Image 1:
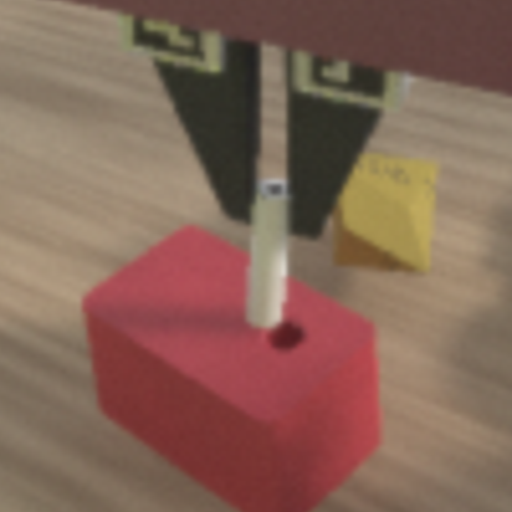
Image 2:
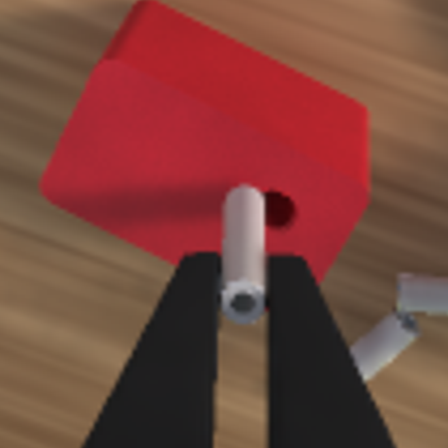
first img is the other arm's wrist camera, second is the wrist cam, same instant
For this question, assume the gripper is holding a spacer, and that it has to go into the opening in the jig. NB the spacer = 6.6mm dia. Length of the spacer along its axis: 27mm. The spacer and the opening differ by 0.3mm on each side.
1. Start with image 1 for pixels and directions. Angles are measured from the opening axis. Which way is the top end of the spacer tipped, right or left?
It's tipped right.
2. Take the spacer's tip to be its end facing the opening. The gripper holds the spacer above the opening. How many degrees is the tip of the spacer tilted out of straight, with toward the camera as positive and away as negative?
+3°
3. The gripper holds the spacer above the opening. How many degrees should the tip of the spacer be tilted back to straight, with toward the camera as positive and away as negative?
-3°
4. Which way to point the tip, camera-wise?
Away from the camera.
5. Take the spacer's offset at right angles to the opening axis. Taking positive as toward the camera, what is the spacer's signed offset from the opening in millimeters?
-3.5 mm
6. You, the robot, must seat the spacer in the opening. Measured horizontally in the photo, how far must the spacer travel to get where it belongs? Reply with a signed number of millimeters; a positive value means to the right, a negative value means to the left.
+3.6 mm
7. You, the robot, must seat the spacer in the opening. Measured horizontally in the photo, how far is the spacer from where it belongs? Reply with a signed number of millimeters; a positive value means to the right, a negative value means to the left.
-3.6 mm
